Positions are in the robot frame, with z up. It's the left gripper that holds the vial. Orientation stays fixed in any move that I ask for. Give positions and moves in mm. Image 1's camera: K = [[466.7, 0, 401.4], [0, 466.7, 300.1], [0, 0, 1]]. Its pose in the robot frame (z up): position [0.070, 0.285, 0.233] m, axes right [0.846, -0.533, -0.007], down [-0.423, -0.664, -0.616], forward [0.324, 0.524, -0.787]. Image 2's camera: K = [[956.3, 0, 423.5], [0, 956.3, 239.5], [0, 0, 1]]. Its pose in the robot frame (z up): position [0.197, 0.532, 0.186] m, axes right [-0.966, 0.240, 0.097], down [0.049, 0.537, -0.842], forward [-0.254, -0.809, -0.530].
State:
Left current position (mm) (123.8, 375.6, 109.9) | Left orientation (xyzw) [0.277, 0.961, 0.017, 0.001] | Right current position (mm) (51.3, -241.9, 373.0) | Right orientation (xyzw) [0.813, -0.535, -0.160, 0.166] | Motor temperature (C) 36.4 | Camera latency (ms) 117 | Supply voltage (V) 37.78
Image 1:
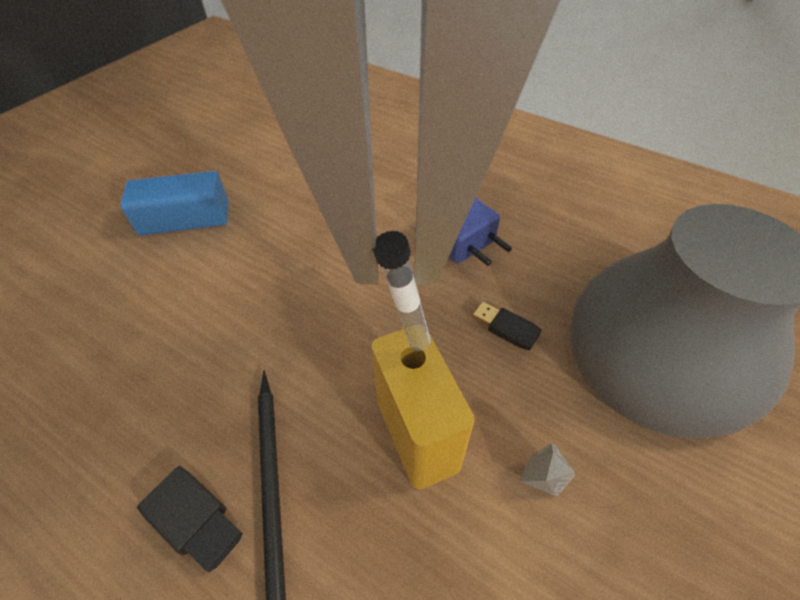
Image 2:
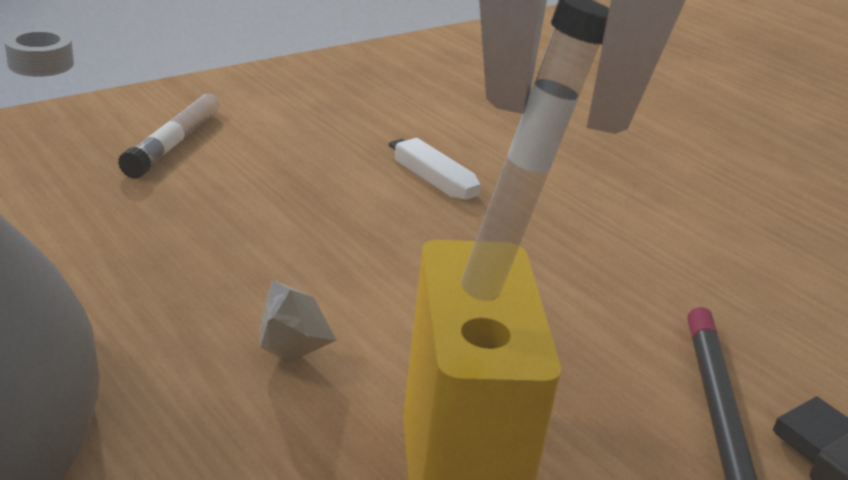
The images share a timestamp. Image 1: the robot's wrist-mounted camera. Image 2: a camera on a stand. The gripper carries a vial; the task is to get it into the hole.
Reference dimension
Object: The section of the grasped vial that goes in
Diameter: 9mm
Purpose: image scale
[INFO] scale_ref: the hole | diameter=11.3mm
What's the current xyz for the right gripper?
(51.3, -241.9, 373.0)
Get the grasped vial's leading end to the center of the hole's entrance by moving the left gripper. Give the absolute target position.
(121.1, 376.5, 98.6)
